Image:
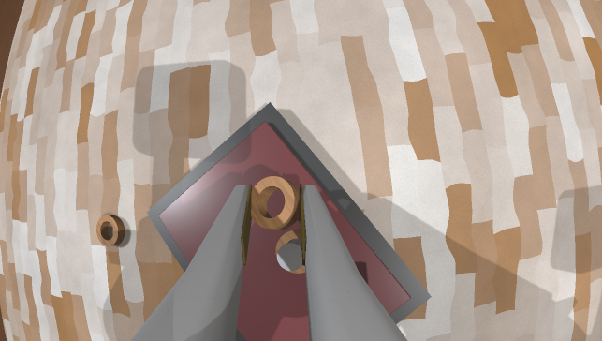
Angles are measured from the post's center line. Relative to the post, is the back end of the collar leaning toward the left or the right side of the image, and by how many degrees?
Toward the left side, 16 degrees

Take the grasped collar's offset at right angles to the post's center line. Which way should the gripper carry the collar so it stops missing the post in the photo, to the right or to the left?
It should carry it to the right.

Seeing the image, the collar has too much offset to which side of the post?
The left

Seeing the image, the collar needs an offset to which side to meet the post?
The right

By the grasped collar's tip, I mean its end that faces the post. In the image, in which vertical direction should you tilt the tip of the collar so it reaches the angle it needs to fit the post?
Up

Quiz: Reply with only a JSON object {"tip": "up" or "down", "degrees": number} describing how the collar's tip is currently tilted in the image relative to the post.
{"tip": "down", "degrees": 7}

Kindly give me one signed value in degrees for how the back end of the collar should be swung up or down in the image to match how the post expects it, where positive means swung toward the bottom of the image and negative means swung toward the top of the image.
+7°

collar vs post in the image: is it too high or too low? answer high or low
high
